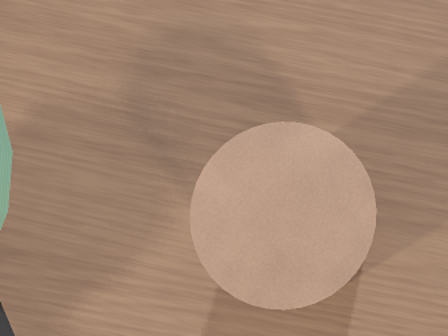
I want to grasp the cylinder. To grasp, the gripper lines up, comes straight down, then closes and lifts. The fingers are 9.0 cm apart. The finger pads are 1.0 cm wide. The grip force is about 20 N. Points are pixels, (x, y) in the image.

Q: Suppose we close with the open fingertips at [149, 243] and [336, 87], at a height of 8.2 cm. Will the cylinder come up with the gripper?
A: No
